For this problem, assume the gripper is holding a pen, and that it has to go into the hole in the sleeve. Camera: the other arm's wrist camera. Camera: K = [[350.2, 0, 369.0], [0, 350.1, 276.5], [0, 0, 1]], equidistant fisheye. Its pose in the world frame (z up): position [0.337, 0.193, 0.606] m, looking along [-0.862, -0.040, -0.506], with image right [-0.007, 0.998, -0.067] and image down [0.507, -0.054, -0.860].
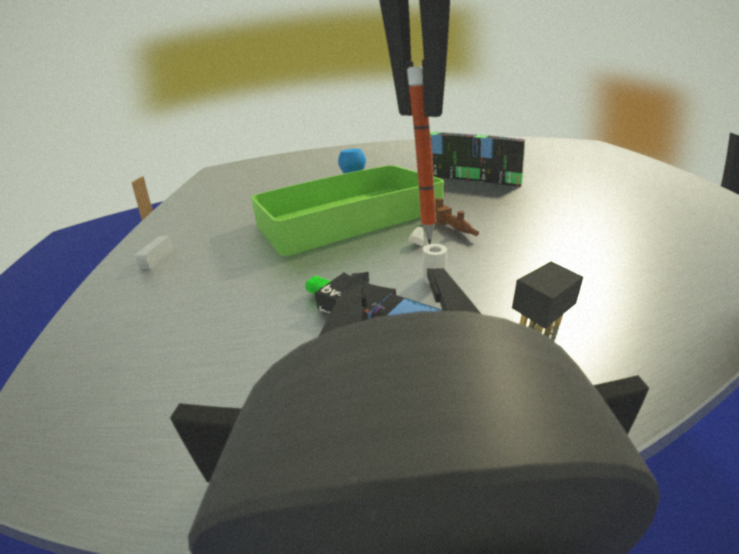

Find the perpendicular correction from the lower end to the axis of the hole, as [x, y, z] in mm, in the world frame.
[-52.3, 11.8, 0.0]
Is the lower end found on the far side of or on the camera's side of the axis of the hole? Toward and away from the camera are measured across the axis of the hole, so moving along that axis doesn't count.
camera's side
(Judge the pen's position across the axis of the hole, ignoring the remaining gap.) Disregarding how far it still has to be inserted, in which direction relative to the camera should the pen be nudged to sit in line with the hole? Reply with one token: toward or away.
away
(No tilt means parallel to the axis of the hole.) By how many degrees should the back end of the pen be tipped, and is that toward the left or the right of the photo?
3°, toward the right.
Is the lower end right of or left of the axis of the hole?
left
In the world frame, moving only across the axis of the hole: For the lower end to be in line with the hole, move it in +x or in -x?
-x
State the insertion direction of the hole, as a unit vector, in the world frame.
[0.00, 0.00, -1.00]
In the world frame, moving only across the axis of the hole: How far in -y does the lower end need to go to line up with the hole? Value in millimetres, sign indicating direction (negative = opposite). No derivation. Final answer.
-12
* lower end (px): (429, 244)
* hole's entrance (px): (435, 249)
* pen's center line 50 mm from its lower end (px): (423, 151)
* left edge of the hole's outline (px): (428, 248)
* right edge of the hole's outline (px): (441, 249)
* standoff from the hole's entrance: 29 mm
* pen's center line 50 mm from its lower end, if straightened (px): (429, 151)
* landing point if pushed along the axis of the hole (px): (428, 289)
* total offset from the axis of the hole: 54 mm
